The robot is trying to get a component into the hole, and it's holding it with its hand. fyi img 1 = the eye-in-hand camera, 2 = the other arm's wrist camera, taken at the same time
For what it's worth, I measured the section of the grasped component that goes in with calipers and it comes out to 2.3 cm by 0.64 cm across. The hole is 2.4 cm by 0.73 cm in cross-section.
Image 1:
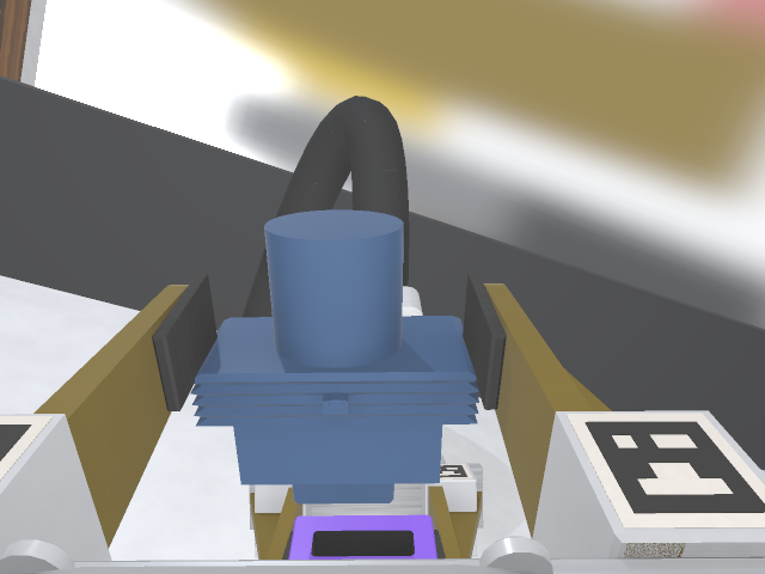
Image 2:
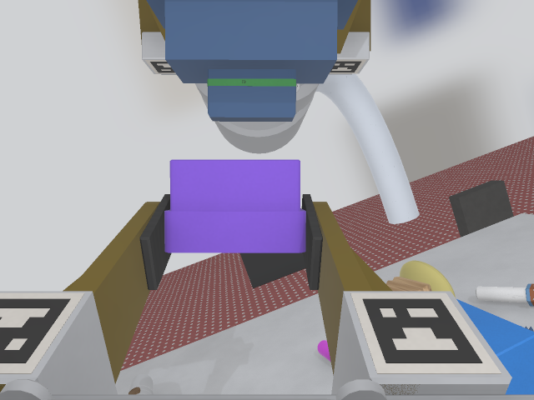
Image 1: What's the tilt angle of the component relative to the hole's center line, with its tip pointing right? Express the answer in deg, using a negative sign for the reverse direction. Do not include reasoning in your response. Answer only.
0
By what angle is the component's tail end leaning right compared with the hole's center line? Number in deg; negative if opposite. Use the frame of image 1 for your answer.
0
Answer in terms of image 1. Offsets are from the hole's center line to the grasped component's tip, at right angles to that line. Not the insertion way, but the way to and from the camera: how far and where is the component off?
4 mm too far from the camera
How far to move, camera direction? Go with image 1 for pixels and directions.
4 mm toward the camera.
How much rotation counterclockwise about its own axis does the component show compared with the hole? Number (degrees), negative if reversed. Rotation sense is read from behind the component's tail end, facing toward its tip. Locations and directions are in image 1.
0
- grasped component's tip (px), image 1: (344, 493)
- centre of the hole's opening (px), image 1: (363, 543)
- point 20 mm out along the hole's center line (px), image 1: (362, 476)
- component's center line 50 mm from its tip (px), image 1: (337, 298)
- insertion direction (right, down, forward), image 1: [0.00, 0.92, 0.39]
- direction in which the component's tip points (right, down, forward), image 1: [0.01, 0.92, 0.39]
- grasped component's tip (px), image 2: (252, 119)
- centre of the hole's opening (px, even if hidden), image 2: (237, 161)
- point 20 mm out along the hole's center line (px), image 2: (236, 89)
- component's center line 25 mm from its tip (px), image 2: (252, 24)
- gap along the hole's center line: 11 mm
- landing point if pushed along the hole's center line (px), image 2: (252, 160)
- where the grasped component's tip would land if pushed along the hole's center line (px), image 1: (345, 528)
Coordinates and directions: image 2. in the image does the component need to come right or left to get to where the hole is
left
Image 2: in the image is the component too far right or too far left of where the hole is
too far right
